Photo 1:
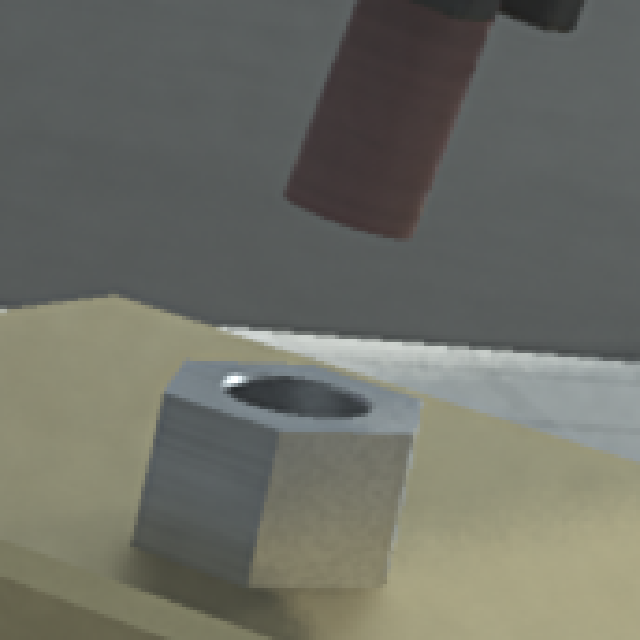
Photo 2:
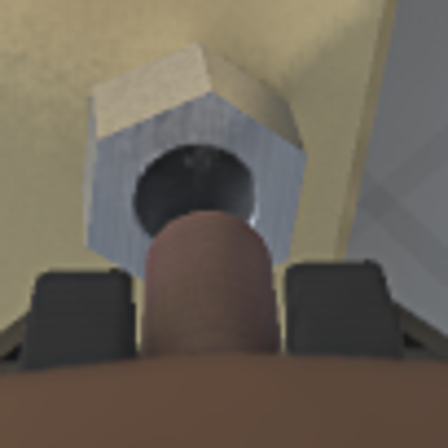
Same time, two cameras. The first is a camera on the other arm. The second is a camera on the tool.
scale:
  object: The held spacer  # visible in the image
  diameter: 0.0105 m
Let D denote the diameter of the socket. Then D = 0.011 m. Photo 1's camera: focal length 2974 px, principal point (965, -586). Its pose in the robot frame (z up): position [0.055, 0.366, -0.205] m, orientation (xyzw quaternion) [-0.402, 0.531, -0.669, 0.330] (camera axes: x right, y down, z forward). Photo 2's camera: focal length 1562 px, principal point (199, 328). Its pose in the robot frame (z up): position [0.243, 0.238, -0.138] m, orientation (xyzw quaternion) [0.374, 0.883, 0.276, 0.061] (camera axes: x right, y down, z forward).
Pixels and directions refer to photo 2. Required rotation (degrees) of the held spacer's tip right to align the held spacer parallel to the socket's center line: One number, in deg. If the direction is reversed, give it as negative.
-4
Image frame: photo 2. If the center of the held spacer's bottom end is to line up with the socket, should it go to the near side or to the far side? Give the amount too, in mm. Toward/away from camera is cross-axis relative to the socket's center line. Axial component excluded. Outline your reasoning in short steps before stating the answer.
Photo 2: tip at (208, 270), socket at (195, 201)
Photo 1: tip at (347, 215), socket at (297, 396)
Let g be the gap along the axis, d the offset away from photo 2's camera, and s the offset to the right in photo 2
s ≈ -0.1 mm
In photo 2 it looks 5.7 mm out along the axis: 0.47 g + 0.88 d = 5.7
In photo 1 it looks 13.4 mm out along the axis: 0.97 g + 0.06 d - 0.22 s = 13.4
Solving: g = 13.8 mm, d = -0.9 mm
Answer: far side, 0.9 mm
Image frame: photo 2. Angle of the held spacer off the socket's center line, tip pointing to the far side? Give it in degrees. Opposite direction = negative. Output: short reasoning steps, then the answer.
If it were straight, the held spacer would be seen about 31° from end-on
It's seen about 23° from end-on
Its rear end leans 31 - 23 = 8° to the near side, so its tip points to the far side
Answer: 8
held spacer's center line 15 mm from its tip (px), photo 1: (419, 26)
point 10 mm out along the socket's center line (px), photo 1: (325, 263)
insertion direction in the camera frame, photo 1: [-0.19, 0.98, -0.11]
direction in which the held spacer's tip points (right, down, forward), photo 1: [-0.34, 0.93, -0.16]
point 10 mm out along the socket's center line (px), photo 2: (207, 257)
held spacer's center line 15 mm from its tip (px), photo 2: (211, 350)
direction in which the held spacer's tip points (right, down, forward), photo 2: [-0.01, -0.42, 0.91]
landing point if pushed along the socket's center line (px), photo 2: (192, 193)
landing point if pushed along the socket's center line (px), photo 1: (309, 398)
